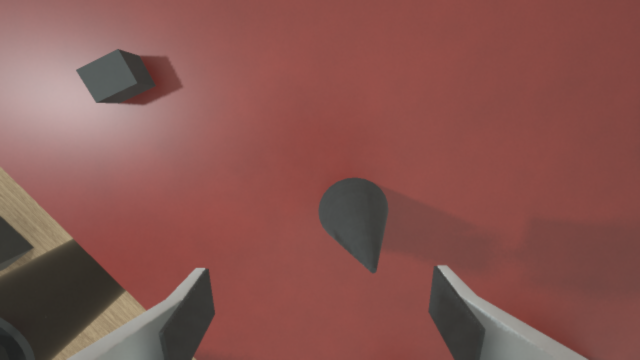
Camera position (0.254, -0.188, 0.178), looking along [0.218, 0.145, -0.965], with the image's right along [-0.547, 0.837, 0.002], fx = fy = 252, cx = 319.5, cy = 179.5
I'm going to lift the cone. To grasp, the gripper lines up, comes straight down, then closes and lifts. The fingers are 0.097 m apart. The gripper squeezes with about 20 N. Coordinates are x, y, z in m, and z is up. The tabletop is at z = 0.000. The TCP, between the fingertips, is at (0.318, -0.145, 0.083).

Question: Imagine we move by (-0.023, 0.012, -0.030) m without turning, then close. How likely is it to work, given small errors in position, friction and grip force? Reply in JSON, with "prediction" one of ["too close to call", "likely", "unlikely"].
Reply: {"prediction": "likely"}

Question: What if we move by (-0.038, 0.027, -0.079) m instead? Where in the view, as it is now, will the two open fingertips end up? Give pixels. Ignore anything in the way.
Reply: (313, 197) and (446, 196)

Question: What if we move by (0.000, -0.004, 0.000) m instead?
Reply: (204, 287) and (423, 285)

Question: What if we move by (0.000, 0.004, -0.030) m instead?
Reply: (240, 258) and (413, 256)
